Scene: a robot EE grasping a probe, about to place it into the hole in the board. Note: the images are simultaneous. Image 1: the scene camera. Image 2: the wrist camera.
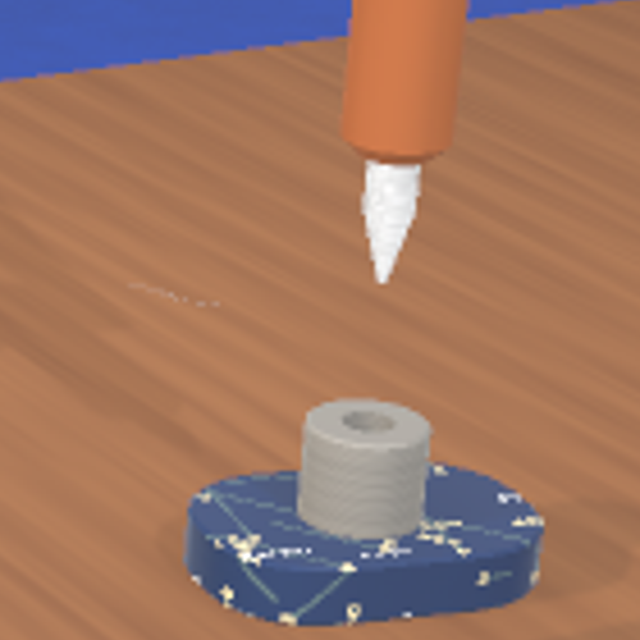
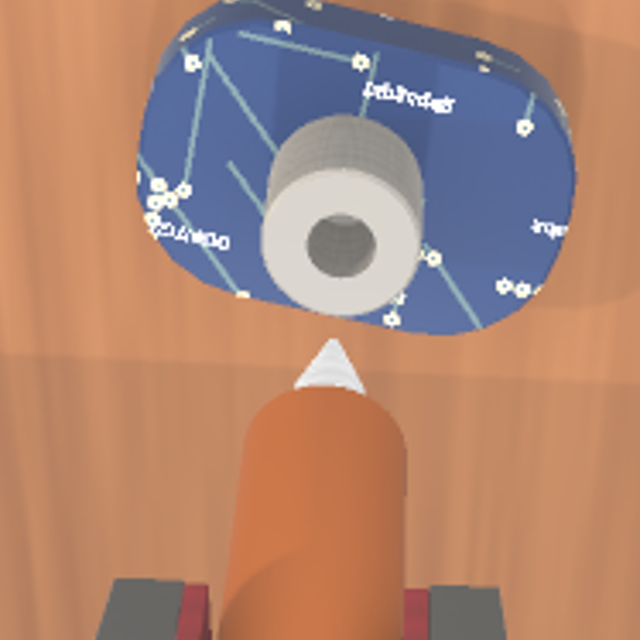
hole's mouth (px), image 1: [368, 421]
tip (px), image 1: [382, 281]
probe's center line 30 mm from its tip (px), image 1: [407, 25]
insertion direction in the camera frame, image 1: [-0.02, 0.92, 0.40]
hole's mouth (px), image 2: [341, 246]
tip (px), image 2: [333, 342]
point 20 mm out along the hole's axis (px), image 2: [332, 360]
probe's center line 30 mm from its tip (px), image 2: [317, 555]
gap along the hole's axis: 17.1 mm
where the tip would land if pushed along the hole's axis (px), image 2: [340, 246]
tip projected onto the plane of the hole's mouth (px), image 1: [368, 421]
